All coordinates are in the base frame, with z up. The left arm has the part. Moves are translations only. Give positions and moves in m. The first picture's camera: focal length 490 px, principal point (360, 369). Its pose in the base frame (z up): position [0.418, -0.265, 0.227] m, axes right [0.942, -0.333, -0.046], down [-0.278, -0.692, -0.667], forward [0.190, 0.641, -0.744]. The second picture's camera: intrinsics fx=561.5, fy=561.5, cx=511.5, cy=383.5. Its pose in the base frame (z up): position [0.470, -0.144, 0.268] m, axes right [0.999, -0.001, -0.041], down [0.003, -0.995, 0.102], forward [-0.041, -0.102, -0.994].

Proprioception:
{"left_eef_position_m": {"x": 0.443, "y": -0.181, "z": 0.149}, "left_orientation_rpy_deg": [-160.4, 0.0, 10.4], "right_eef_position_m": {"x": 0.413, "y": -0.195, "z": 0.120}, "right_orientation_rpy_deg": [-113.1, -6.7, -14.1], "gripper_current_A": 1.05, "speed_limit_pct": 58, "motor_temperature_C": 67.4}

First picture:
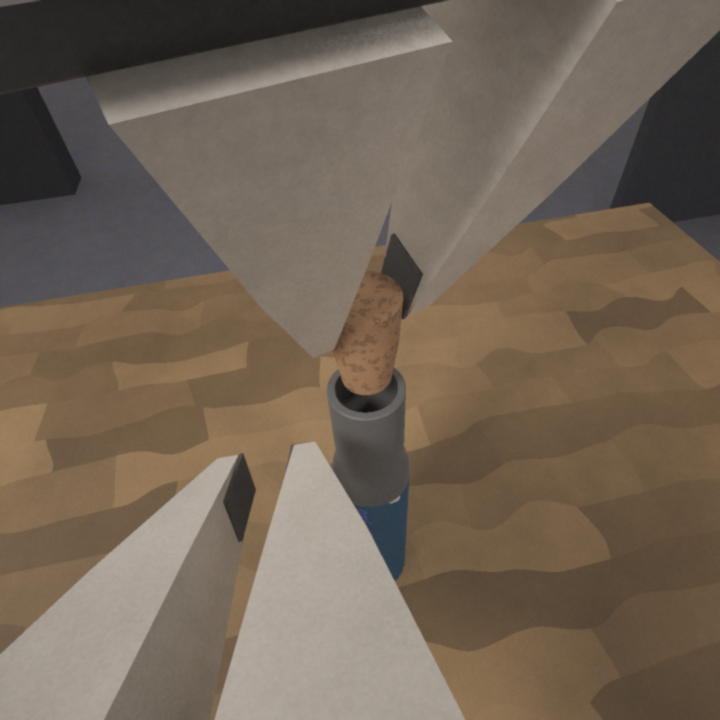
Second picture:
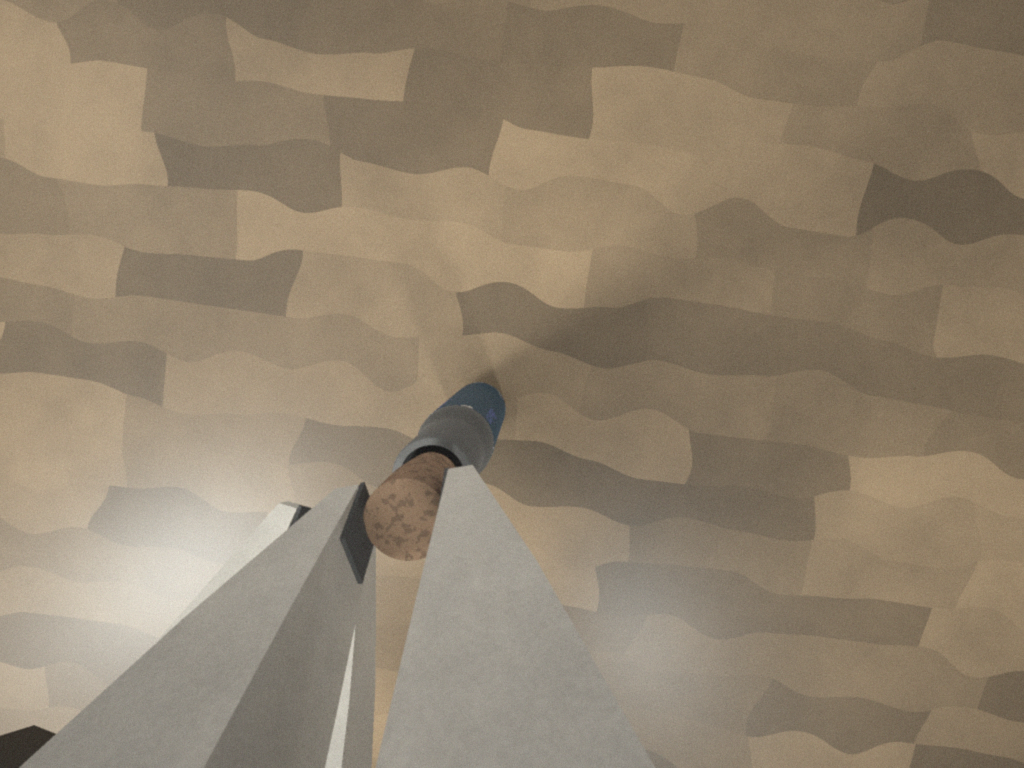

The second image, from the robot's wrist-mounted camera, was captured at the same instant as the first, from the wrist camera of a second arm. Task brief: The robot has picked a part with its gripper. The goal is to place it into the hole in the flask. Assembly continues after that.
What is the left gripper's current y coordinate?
-0.181

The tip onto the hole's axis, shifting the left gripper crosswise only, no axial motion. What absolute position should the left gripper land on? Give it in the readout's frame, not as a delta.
{"x": 0.442, "y": -0.182, "z": 0.149}
